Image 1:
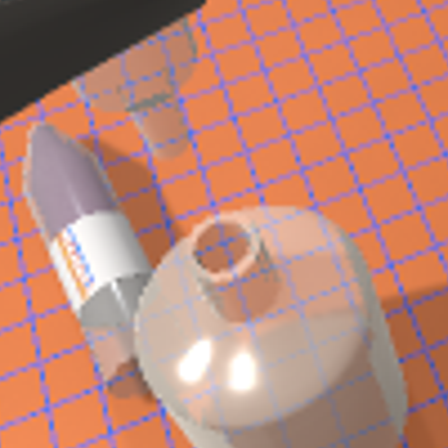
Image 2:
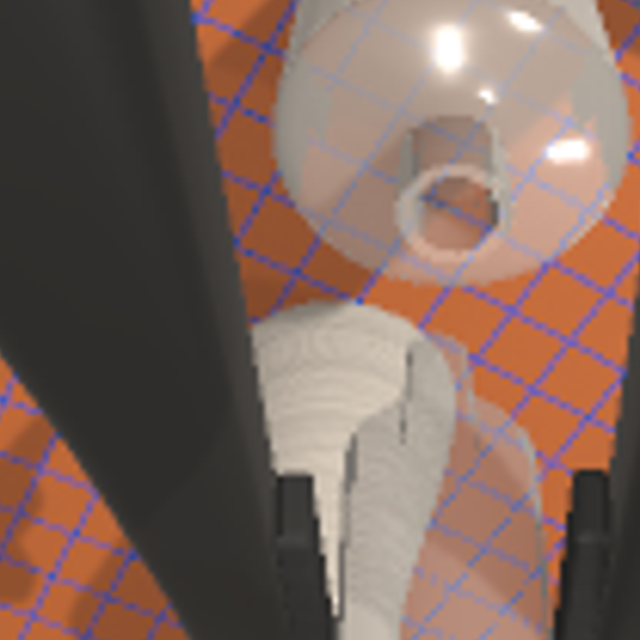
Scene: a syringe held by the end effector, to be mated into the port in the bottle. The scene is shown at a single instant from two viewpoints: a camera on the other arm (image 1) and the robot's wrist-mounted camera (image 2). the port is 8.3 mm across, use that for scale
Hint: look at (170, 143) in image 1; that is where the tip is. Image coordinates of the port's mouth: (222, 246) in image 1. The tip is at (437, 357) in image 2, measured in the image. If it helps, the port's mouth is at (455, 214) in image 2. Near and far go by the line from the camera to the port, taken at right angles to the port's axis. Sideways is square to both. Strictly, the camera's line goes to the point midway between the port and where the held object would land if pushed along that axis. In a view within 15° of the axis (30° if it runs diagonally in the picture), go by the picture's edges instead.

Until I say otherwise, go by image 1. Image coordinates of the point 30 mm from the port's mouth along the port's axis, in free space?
(163, 133)

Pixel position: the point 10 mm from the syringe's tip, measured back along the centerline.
(149, 94)

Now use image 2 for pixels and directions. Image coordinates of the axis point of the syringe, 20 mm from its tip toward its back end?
(441, 503)

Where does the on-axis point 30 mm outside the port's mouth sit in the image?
(461, 363)

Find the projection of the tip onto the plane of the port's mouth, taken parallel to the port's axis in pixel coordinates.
(434, 208)

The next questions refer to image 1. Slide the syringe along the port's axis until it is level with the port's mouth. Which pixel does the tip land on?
(228, 256)

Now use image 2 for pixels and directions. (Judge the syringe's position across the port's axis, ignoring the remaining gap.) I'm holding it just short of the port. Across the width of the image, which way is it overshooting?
To the left.

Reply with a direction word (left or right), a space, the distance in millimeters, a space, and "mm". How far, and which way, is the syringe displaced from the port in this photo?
left 1.9 mm

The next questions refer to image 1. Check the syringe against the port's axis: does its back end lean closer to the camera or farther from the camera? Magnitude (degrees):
1 degree farther
